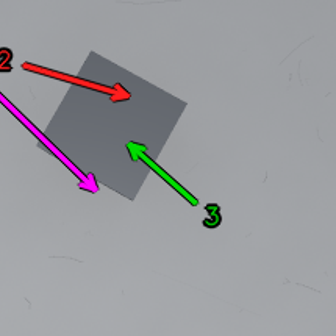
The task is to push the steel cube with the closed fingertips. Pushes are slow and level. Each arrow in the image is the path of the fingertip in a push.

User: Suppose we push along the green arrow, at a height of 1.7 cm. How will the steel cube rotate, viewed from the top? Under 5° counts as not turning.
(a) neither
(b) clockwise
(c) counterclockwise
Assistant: a
